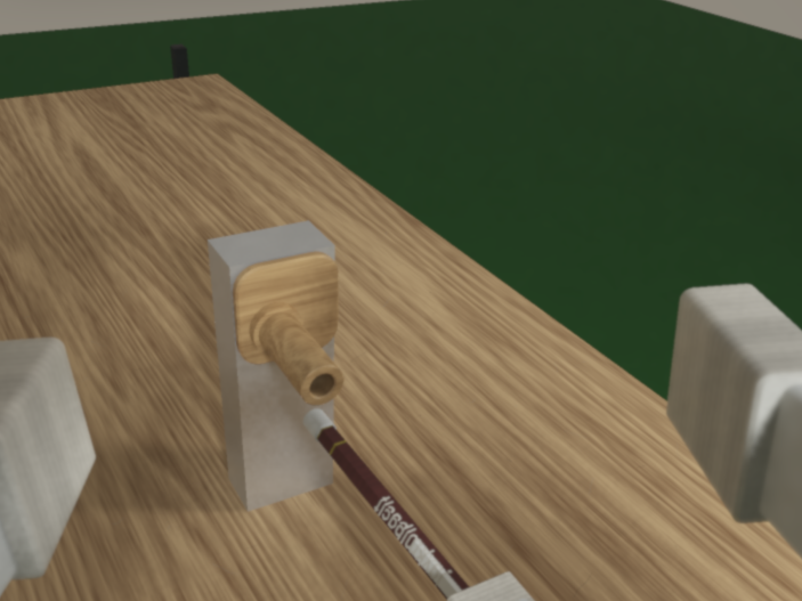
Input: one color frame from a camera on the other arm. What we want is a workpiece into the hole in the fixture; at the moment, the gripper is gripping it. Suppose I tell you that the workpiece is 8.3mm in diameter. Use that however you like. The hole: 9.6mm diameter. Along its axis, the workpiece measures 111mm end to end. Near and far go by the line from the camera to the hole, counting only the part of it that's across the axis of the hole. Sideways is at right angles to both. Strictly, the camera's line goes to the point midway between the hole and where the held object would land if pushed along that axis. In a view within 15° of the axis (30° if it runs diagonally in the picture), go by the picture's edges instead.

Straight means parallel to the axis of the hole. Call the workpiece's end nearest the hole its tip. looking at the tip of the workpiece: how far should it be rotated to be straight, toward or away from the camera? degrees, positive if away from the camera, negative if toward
+1.6°

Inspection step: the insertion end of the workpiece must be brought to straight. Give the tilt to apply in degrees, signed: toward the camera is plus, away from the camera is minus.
-1.6°

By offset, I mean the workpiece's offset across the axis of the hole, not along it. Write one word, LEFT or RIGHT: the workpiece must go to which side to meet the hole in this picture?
RIGHT

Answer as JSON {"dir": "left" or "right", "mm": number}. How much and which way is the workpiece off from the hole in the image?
{"dir": "left", "mm": 9.6}

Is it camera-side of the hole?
No.

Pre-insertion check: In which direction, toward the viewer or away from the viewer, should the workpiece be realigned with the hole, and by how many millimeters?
Toward the viewer, 5.7 mm

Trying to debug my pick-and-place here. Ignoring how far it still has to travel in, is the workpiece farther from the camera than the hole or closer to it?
Farther

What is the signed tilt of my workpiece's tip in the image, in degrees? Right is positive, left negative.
-1.9°

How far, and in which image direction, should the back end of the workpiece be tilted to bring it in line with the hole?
1.9° to the left

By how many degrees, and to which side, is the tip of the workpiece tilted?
1.9° to the left
